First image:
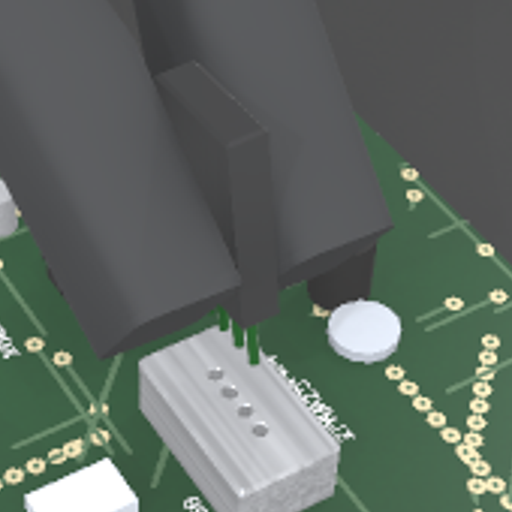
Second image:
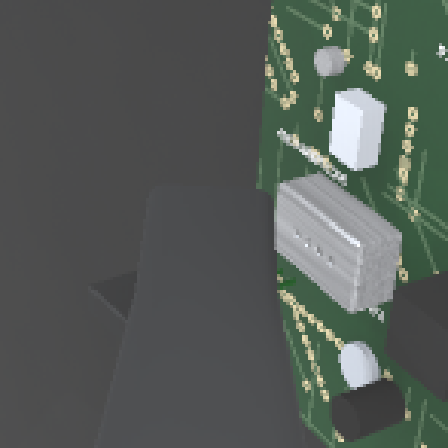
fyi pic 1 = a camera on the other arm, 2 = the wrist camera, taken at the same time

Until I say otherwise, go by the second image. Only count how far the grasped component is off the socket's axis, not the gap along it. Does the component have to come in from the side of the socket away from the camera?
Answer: No
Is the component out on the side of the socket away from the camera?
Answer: No
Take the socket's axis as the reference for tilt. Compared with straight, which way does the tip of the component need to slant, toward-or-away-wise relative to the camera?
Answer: Toward the camera
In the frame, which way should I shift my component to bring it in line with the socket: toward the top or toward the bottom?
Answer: top
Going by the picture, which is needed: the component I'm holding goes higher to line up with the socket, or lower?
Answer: higher
